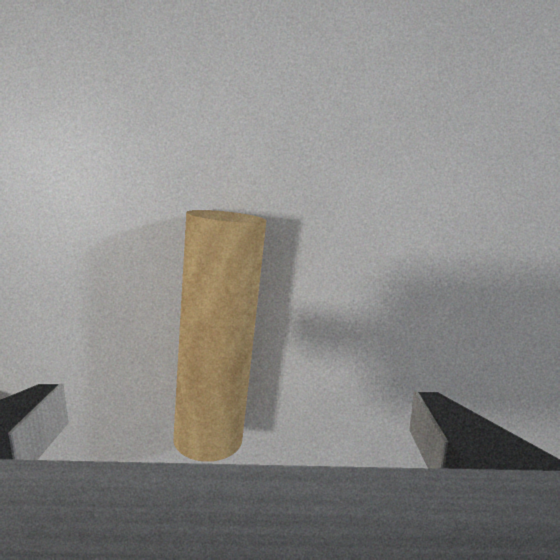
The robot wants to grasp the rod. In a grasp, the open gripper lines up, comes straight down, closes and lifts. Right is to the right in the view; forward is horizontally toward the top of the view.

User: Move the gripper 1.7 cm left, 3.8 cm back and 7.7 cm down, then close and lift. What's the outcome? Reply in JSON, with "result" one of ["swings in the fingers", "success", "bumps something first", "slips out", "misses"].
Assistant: {"result": "success"}

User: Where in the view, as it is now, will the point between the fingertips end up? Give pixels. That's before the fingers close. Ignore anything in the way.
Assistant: (220, 384)

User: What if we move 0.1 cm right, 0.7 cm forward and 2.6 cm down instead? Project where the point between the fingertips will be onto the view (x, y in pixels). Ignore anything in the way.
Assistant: (249, 339)

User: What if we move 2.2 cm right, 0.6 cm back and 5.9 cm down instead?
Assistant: (310, 337)

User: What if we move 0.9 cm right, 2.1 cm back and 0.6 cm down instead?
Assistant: (274, 459)

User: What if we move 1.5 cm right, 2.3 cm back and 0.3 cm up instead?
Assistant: (296, 492)

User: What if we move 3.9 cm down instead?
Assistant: (250, 343)

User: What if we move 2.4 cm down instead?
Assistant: (246, 362)
